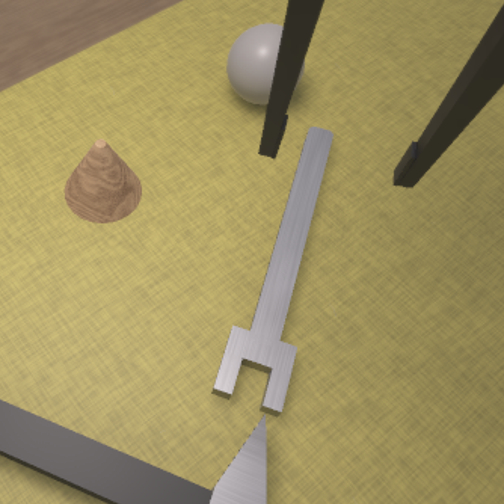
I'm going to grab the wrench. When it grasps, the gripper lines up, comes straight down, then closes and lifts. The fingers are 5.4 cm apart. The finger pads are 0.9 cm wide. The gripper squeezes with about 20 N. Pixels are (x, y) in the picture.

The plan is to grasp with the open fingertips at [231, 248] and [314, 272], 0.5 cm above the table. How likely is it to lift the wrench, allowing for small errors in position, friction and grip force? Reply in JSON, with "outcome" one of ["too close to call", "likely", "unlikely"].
{"outcome": "likely"}
